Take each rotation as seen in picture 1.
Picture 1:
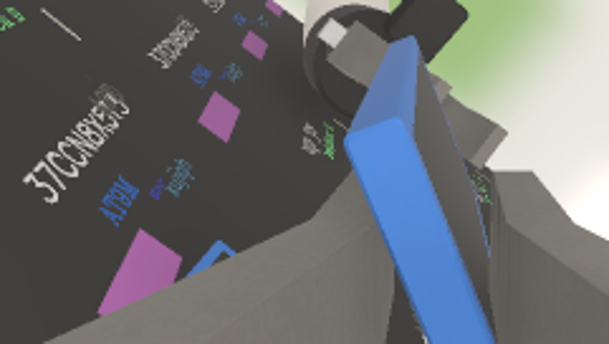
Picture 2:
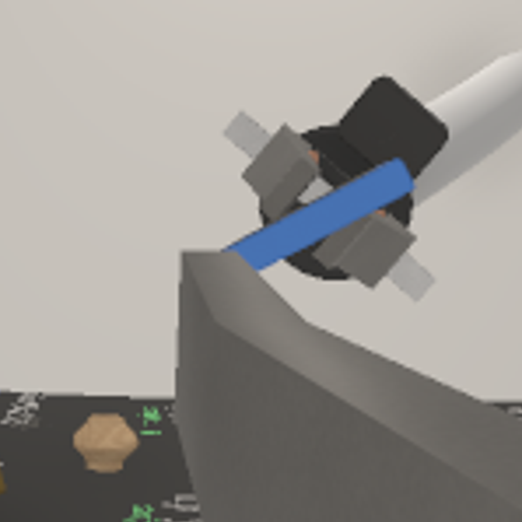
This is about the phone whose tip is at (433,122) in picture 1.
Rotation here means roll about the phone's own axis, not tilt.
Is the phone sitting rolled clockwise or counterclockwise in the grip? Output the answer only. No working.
counterclockwise
